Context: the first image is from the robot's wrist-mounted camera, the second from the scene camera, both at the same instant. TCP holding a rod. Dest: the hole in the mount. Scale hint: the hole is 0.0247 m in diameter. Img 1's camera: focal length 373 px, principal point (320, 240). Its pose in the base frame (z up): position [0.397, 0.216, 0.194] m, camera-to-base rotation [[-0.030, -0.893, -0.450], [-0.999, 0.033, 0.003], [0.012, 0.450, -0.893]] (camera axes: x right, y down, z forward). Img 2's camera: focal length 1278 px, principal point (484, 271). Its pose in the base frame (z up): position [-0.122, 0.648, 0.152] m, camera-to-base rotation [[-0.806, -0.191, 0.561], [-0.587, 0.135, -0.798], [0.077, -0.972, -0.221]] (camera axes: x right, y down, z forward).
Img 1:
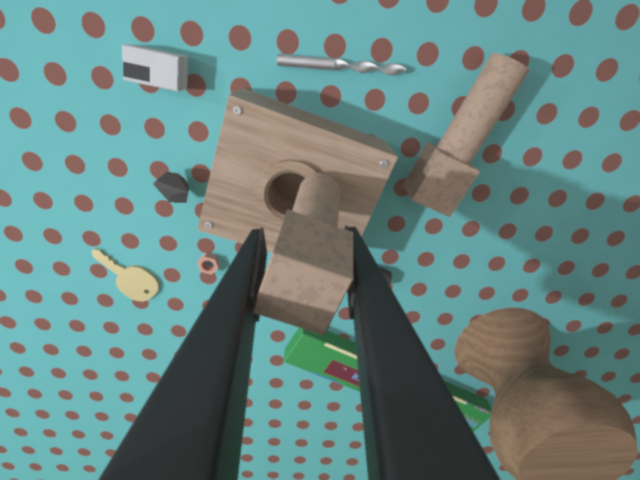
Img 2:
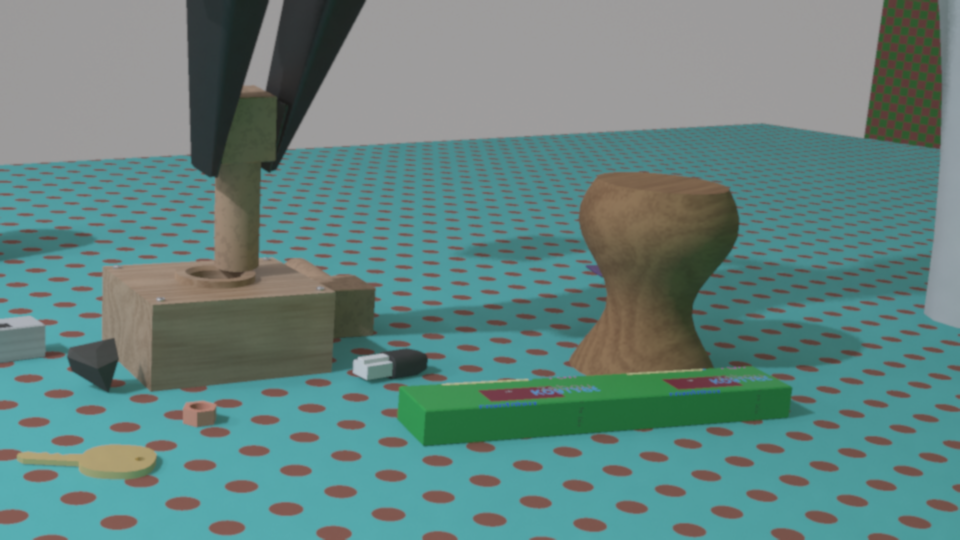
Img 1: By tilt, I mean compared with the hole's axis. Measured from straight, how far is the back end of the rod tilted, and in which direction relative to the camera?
4.3°, away from the camera
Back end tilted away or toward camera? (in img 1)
away
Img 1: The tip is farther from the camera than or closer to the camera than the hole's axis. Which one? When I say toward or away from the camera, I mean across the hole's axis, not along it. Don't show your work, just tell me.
Closer
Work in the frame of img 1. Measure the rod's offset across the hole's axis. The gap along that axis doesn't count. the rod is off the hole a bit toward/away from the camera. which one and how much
toward, 3.7 mm
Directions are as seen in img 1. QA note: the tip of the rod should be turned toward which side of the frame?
Left
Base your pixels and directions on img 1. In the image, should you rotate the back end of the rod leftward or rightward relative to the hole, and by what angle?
Rightward, 4.6°
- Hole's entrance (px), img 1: (290, 196)
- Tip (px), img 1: (319, 192)
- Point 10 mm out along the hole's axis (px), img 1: (289, 203)
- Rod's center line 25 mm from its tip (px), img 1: (315, 213)
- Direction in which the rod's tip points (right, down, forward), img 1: [0.07, -0.51, 0.86]
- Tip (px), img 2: (236, 264)
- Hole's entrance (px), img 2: (215, 272)
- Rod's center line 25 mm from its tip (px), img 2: (237, 216)
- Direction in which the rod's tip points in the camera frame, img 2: [-0.08, 0.94, 0.33]
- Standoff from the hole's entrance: 1.3 mm
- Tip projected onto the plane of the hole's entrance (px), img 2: (236, 267)
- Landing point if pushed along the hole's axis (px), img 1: (319, 191)
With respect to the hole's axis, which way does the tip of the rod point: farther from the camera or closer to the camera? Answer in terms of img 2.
Farther
